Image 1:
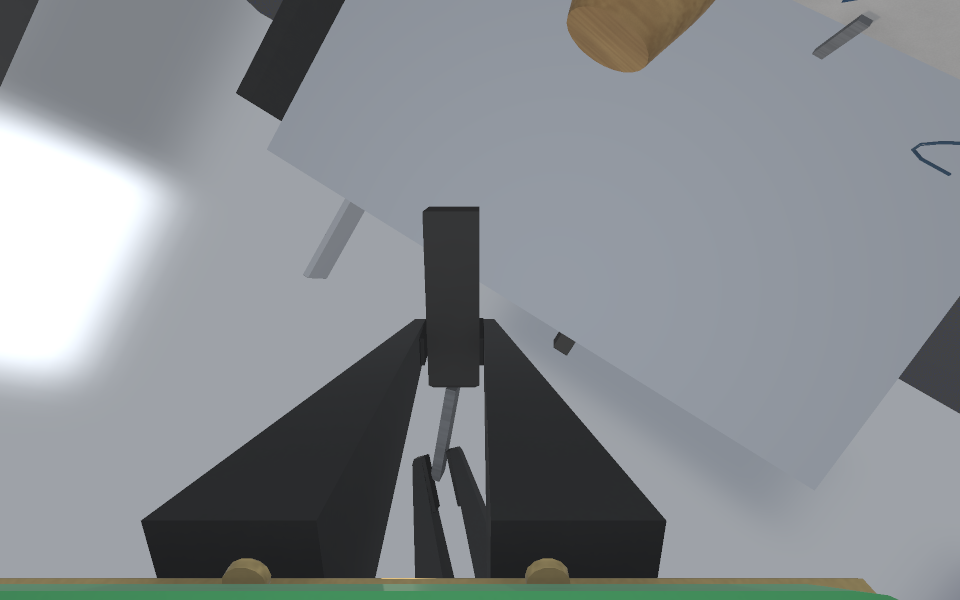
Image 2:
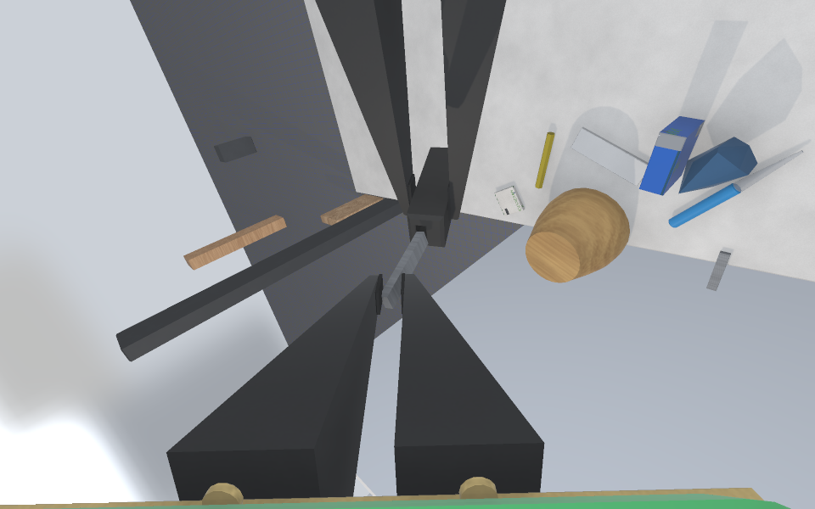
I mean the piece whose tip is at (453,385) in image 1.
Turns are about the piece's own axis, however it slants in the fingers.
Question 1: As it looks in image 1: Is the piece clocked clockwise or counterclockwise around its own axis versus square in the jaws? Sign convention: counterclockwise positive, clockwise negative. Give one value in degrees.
-17
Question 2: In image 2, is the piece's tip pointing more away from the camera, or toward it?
away
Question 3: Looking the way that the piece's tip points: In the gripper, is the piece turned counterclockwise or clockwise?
counterclockwise
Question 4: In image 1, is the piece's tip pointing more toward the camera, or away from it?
toward
